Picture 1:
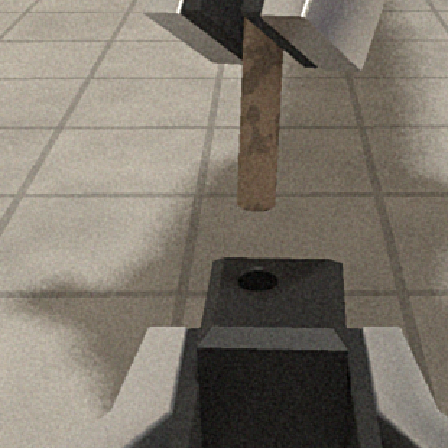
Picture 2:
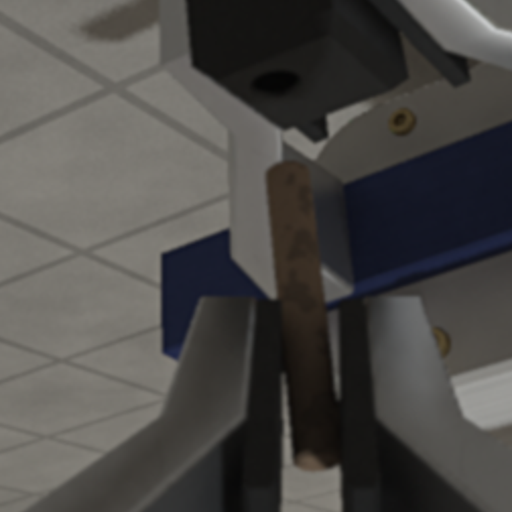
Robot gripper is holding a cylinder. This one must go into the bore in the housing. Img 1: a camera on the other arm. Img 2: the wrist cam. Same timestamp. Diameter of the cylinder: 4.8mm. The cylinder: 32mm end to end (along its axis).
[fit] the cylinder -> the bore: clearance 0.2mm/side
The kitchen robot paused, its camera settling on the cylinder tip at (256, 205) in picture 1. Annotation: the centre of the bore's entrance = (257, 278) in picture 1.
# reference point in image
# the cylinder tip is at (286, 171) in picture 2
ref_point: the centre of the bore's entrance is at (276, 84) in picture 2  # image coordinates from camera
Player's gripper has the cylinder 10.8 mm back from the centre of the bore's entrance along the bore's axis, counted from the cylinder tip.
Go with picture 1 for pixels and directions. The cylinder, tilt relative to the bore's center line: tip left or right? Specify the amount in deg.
left, 3.2°
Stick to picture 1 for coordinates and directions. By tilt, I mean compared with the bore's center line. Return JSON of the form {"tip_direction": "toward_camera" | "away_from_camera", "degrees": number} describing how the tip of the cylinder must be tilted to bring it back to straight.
{"tip_direction": "away_from_camera", "degrees": 7.4}
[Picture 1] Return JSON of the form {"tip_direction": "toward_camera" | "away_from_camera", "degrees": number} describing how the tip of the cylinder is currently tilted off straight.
{"tip_direction": "toward_camera", "degrees": 7.4}
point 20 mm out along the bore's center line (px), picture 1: (255, 137)
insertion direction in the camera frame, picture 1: [0.00, 0.90, 0.43]
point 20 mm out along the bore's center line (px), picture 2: (297, 250)
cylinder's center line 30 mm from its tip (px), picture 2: (316, 443)
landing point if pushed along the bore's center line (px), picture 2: (275, 84)
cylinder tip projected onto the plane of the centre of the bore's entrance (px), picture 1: (257, 278)
